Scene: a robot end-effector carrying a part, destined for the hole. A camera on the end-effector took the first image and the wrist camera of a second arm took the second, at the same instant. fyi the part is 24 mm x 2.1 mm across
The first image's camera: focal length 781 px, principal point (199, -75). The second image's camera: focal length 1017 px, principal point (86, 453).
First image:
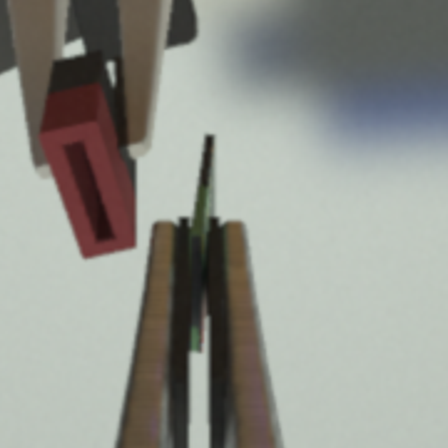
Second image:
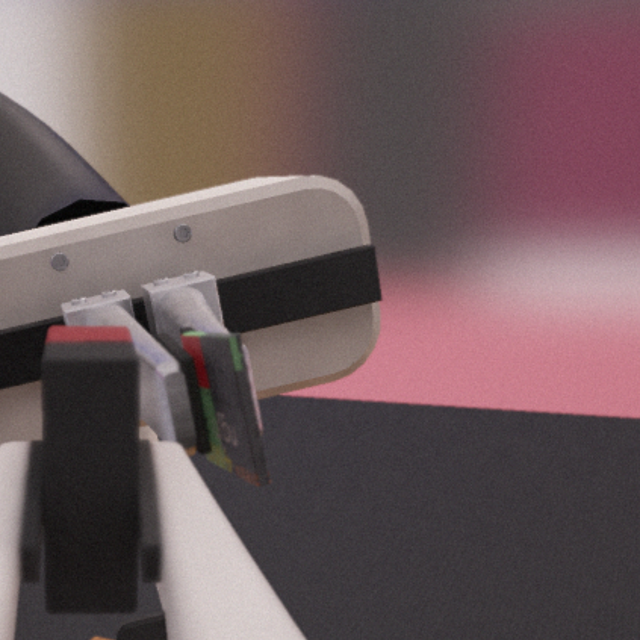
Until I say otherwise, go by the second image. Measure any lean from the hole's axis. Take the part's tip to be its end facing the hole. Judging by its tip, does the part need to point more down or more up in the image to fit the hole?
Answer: down
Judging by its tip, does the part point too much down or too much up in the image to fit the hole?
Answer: up
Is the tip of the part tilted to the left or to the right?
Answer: The tip is tilted to the right.
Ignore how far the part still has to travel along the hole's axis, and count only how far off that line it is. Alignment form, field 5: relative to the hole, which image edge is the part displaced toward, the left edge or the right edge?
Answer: Right edge
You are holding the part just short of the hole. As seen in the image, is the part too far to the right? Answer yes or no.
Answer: Yes
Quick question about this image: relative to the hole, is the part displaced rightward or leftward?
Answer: It's displaced rightward.
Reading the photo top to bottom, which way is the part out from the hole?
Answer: Toward the top
